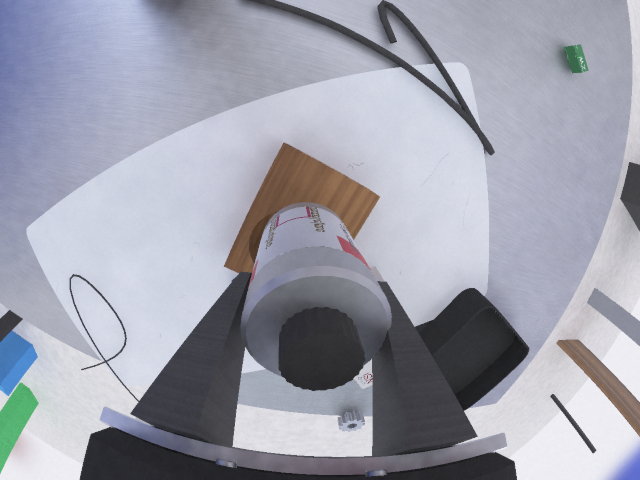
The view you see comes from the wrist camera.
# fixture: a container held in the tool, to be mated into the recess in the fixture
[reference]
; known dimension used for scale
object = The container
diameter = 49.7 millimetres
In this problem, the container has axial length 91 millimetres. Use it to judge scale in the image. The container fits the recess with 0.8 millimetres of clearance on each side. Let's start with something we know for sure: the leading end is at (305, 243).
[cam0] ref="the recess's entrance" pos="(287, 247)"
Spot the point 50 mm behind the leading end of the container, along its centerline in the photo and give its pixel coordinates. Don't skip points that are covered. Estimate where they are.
(311, 289)
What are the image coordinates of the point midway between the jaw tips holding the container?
(312, 286)
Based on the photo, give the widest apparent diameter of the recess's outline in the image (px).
77 px
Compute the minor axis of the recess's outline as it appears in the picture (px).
70 px
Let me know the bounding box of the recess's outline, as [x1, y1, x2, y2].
[249, 210, 325, 281]
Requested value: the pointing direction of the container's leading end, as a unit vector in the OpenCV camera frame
[-0.10, -0.37, 0.93]
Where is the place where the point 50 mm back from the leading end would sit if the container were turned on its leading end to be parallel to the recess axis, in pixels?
(311, 289)
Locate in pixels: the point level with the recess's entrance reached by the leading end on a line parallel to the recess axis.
(303, 231)
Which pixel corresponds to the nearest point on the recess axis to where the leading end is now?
(286, 261)
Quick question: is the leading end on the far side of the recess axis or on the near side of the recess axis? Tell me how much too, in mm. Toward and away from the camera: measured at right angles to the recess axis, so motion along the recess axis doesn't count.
near side, 11.0 mm
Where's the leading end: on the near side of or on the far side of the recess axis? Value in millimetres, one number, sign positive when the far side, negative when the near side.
-11.0
